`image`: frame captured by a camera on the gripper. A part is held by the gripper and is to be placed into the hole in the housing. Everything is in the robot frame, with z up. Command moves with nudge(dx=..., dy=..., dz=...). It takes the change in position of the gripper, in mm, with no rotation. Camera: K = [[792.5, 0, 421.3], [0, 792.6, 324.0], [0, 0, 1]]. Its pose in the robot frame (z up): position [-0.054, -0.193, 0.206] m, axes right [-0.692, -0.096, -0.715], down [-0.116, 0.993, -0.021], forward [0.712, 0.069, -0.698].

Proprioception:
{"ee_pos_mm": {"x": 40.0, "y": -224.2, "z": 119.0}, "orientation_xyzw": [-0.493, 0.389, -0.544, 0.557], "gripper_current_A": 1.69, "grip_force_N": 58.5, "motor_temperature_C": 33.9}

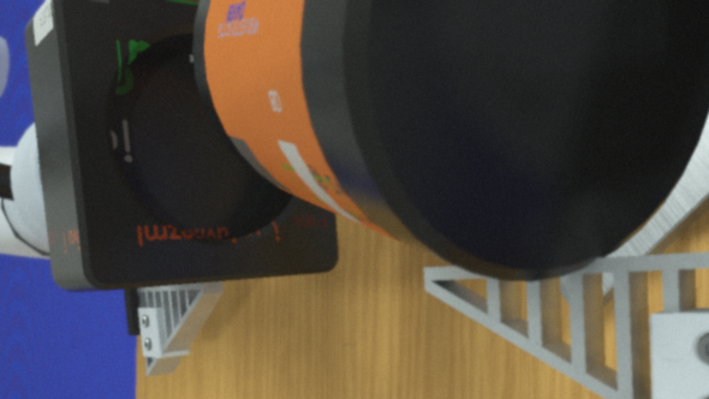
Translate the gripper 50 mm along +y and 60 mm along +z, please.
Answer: nudge(dx=0.0, dy=50.0, dz=60.0)
